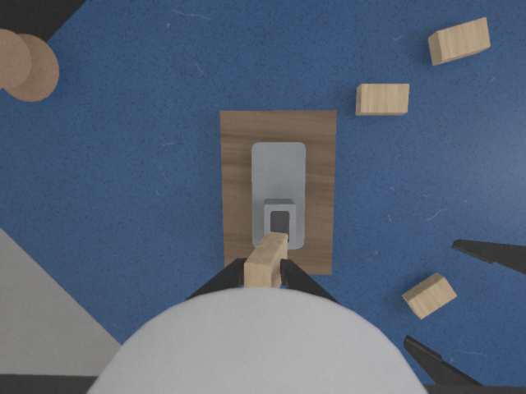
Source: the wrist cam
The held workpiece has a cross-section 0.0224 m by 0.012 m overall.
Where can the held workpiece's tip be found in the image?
[276, 251]
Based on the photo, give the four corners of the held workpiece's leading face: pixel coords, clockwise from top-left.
[266, 231], [288, 233], [286, 270], [266, 267]
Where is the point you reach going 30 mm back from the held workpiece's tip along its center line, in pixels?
[262, 278]
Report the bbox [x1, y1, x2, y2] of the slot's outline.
[270, 210, 289, 243]
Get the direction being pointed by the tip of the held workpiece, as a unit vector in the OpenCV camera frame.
[0.26, -0.24, 0.94]
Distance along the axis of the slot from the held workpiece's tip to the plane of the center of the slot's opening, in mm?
Can't tell exactly from nearly end-on: probably 31 to 50 mm. A look from the side would settle it.
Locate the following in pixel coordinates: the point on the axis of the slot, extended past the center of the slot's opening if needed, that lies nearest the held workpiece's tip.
[283, 244]
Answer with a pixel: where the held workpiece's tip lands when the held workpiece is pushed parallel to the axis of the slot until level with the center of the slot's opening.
[274, 232]
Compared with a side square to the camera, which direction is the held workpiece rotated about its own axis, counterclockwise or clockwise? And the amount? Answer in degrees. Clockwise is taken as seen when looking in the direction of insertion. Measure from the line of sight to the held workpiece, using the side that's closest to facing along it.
Counterclockwise, 24 degrees
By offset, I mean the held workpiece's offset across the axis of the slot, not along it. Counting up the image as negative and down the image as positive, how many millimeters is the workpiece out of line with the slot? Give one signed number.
+3.5 mm
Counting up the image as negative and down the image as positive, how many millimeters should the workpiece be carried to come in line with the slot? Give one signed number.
-3.5 mm
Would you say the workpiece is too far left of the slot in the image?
Yes
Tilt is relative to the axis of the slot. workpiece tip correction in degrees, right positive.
-15
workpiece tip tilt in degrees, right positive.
15
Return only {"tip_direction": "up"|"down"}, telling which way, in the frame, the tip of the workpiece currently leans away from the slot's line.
{"tip_direction": "up"}
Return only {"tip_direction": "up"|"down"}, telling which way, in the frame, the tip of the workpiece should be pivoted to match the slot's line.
{"tip_direction": "down"}
